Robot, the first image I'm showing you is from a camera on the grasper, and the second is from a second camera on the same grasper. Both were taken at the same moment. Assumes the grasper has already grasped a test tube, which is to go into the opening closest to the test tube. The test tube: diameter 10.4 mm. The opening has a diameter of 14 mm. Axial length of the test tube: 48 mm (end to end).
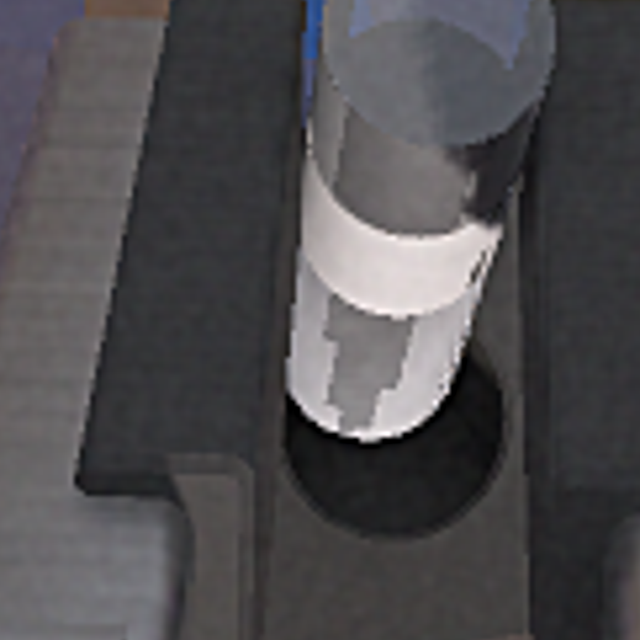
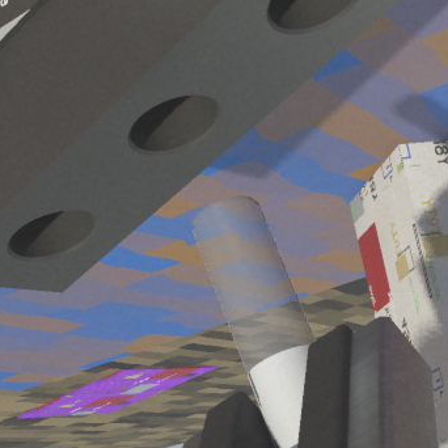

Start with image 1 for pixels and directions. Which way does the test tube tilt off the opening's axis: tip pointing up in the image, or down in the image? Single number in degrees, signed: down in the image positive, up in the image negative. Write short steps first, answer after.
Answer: Tip at (367, 347)
30 mm back along its center line: (407, 170)
If it were straight, that would be at (382, 189)
The difference has a component of 19.9 px up in the image
At about 20.79 px/mm, that's 19.9 / 20.79 = 1.0 mm
Its tail end leans asin(1.0 / 30) = 2° that way, so its tip points down in the image
Answer: 2

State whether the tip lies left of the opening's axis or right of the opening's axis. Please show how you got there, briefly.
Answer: Tip at (367, 347), opening at (392, 411)
Gap along the axis ≈ 17.5 mm
Pushed straight in, it lands at (360, 420)
Its miss has a component of 31.7 px left
Scale that way ≈ 16.13 px/mm
Offset = 31.7 / 16.13 = 2.0 mm
Answer: Left
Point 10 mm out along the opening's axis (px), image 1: (397, 370)
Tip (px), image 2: (224, 213)
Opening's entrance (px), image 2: (175, 126)
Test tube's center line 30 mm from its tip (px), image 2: (299, 401)
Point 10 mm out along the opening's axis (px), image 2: (198, 179)
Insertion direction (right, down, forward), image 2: [-0.41, -0.82, 0.41]
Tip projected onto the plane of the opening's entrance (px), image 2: (183, 118)

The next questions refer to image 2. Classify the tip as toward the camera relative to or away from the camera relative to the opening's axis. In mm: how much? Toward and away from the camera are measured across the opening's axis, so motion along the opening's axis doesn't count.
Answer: Toward, 1.3 mm
